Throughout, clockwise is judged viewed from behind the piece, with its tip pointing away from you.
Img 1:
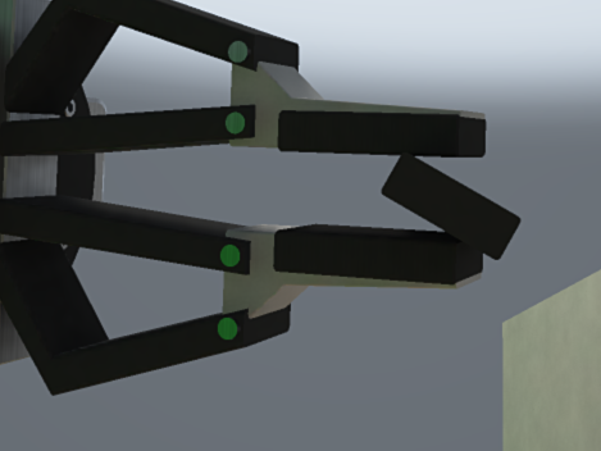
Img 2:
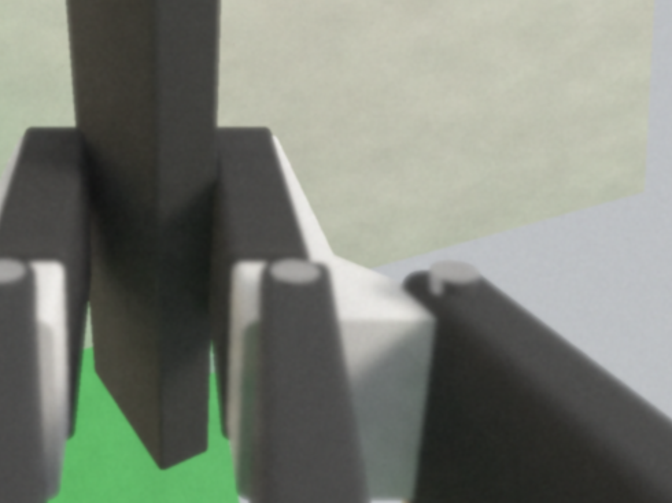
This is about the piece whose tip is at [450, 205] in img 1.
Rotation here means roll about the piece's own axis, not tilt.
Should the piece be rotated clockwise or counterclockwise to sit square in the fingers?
clockwise
